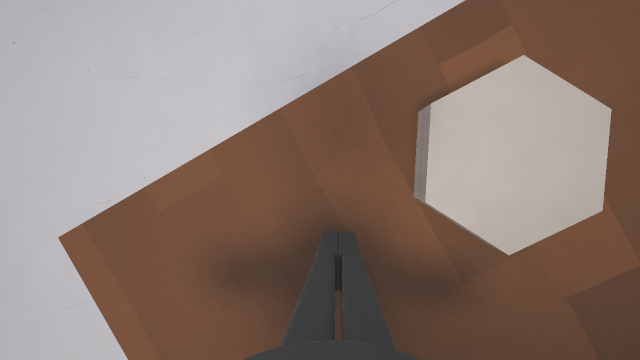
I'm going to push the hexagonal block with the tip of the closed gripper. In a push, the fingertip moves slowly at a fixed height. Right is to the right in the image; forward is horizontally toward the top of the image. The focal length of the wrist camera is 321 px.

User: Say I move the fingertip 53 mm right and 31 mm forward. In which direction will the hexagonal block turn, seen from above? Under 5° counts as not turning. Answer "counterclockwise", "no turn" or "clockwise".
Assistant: no turn

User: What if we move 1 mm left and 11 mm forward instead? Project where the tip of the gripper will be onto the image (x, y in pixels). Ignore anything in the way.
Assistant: (335, 227)

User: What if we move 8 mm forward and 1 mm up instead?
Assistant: (338, 232)

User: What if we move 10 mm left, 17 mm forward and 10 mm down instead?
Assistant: (319, 210)

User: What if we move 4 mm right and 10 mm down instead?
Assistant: (347, 244)
